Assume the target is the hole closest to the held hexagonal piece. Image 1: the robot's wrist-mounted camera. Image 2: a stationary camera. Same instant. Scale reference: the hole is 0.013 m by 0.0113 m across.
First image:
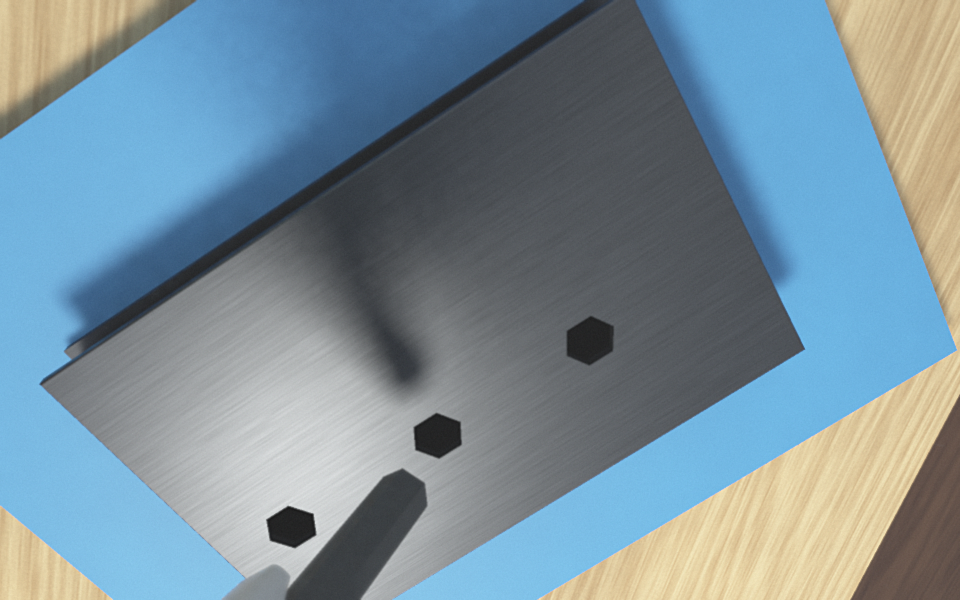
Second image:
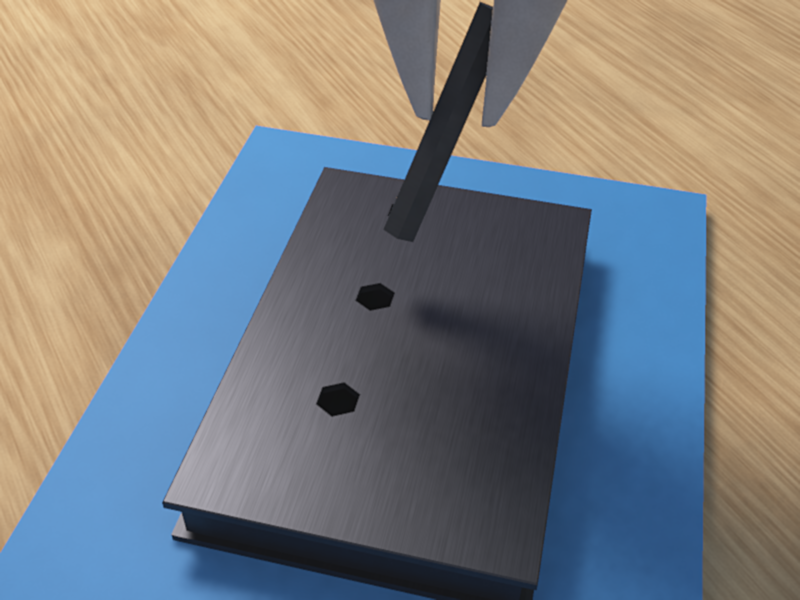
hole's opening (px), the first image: (437, 436)
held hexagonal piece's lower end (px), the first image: (405, 491)
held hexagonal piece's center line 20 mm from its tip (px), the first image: (358, 550)
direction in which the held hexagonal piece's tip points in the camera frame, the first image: [0.35, -0.35, 0.87]
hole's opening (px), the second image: (375, 296)
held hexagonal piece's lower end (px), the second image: (399, 233)
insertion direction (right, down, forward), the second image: [-0.02, 0.71, 0.71]
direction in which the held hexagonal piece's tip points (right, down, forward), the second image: [-0.38, 0.85, 0.38]
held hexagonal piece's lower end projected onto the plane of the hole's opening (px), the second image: (398, 284)
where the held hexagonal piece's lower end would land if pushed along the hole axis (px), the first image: (399, 435)
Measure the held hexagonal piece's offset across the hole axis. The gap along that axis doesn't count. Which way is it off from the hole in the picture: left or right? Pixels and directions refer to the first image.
Left
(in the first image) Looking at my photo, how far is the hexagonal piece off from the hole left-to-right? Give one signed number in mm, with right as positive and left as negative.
-8.9 mm
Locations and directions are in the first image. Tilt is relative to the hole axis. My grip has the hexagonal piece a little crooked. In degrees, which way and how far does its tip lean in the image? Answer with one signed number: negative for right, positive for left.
-29°
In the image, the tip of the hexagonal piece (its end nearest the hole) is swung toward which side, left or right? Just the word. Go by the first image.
right
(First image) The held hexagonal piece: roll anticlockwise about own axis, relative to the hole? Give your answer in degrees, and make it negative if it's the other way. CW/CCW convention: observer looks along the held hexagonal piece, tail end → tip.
3
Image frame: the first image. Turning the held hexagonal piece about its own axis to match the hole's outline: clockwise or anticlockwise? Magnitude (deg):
3° clockwise
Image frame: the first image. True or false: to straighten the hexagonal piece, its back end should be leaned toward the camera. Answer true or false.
false
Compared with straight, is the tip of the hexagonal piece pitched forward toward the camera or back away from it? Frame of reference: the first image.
The tip is pitched back away from the camera.
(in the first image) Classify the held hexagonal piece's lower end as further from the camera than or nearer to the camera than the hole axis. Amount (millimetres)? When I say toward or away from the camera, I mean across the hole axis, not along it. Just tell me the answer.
1.9 mm nearer
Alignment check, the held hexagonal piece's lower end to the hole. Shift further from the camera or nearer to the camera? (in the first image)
further
